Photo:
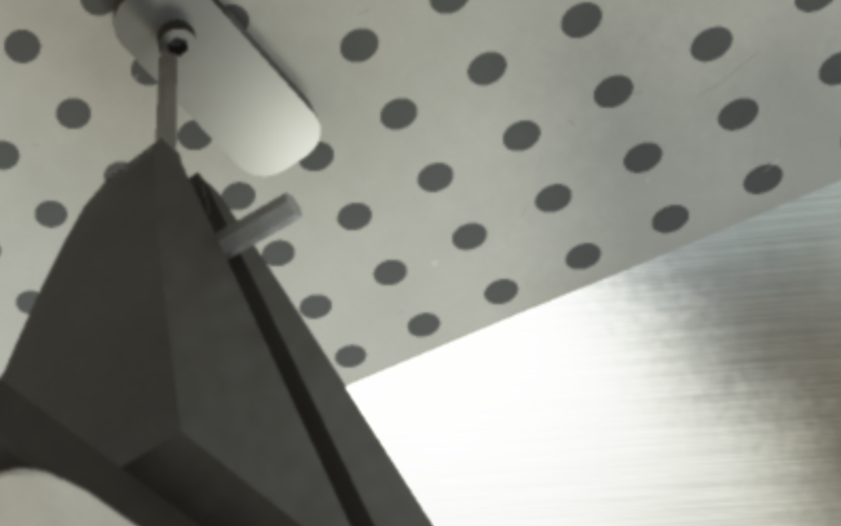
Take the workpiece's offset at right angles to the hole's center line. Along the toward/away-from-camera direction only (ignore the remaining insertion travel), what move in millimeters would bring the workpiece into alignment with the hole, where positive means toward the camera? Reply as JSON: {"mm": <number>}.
{"mm": 1.2}
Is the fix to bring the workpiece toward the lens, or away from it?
Toward the lens, 1.2 mm.
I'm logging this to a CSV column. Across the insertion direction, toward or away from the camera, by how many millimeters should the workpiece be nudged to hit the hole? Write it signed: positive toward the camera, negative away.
1.2
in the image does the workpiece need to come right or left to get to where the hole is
right
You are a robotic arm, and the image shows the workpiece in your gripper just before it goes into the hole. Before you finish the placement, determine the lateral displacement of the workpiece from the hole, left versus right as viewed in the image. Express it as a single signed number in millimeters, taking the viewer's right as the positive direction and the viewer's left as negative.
-2.4 mm
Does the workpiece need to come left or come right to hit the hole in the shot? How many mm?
Right, 2.4 mm
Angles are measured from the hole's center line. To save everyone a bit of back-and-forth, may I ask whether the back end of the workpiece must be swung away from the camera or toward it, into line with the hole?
Toward
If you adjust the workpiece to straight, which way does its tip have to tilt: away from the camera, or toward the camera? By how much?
Away from the camera, 3 degrees
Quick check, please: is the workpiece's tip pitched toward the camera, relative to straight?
Yes
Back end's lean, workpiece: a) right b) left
b
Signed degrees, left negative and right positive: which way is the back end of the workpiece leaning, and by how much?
-5°
